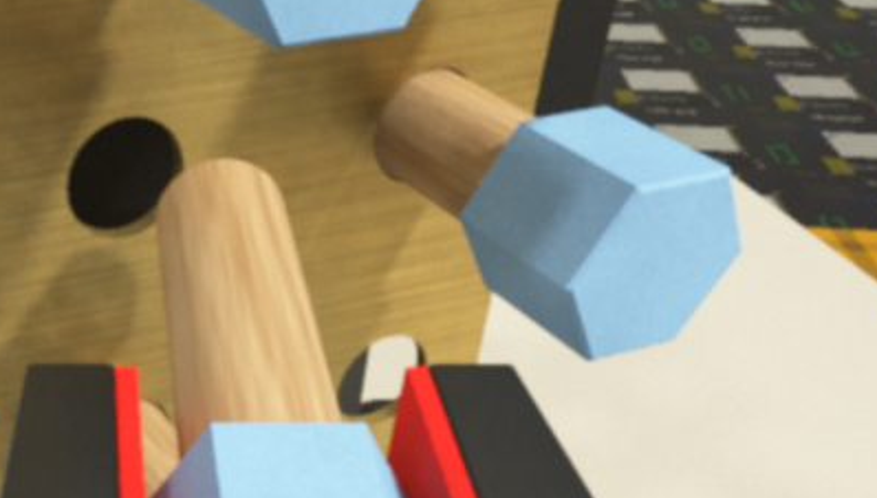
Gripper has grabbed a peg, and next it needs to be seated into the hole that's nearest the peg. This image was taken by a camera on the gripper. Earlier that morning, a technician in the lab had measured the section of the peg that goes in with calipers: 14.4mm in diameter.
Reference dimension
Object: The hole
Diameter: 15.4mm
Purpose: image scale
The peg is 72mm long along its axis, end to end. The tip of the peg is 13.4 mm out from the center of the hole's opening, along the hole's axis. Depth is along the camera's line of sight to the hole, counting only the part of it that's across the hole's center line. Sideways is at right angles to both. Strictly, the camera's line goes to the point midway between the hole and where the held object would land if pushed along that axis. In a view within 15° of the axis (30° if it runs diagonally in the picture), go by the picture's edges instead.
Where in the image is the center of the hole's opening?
(125, 179)
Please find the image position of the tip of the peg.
(218, 210)
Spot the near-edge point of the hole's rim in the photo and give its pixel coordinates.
(84, 141)
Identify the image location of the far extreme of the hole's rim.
(164, 214)
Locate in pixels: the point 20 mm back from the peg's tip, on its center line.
(235, 304)
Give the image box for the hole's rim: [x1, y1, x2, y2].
[66, 116, 183, 238]
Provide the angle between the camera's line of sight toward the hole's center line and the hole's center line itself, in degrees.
33
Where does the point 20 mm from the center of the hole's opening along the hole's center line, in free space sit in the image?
(199, 249)
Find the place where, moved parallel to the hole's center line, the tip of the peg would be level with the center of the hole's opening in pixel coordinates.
(168, 166)
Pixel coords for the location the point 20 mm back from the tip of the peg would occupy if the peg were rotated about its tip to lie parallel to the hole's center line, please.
(307, 289)
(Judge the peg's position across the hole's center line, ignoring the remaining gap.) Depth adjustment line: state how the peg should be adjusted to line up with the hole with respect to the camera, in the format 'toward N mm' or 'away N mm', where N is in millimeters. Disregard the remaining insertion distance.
toward 3 mm
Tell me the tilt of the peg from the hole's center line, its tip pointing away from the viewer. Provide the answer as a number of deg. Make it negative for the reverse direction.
14
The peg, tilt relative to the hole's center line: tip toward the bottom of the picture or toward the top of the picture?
up
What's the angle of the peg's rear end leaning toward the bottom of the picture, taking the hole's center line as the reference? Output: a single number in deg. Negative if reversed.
17
